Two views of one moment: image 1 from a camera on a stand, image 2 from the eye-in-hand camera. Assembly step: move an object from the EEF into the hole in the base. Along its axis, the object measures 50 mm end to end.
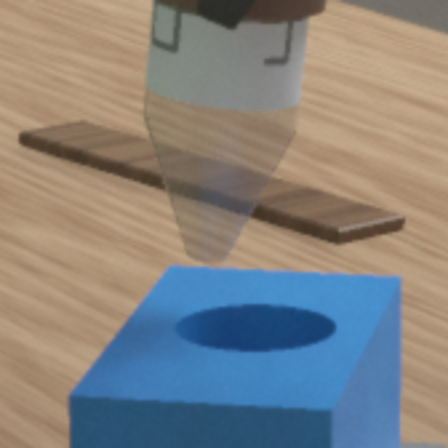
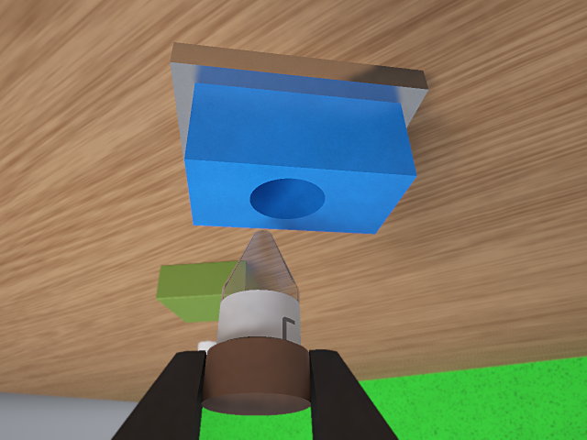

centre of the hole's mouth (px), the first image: [255, 327]
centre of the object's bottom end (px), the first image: [206, 257]
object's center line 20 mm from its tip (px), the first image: [219, 123]
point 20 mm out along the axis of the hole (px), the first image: [254, 192]
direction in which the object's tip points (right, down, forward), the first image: [-0.12, 0.91, 0.39]
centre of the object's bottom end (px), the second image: [263, 235]
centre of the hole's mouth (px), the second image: [287, 200]
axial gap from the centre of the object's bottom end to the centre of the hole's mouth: 8.2 mm
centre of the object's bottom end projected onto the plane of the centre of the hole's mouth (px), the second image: [263, 213]
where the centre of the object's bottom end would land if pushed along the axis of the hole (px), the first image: [207, 311]
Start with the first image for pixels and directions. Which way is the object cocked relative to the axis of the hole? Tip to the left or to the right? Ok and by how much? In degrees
left, 6 deg
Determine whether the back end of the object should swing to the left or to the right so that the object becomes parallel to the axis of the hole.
left
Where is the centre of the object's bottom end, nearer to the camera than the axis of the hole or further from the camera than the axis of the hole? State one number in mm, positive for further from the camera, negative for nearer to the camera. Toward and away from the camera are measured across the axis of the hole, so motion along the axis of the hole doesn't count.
8.4
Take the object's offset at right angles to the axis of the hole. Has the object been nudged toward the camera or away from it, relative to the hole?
Away from it
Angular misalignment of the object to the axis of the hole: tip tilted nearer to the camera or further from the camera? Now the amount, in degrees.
0 deg
